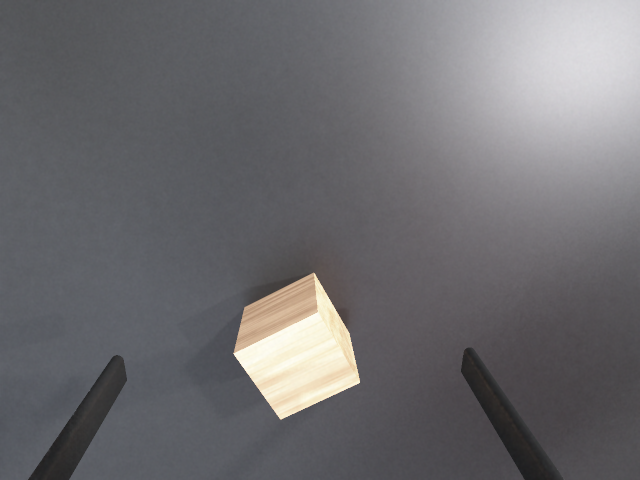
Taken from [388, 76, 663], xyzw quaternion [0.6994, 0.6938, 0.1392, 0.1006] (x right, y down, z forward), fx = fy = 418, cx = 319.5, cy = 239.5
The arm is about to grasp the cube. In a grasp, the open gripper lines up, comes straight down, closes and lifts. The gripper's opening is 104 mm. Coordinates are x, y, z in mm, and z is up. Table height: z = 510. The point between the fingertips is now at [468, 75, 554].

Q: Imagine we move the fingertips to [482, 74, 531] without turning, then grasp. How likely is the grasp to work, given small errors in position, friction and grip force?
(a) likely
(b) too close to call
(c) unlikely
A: a

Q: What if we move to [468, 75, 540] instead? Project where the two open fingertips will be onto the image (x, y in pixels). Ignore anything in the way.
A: [141, 342] and [446, 336]

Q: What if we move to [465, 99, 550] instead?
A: [206, 350] and [528, 343]

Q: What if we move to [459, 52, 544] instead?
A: [57, 327] and [383, 320]
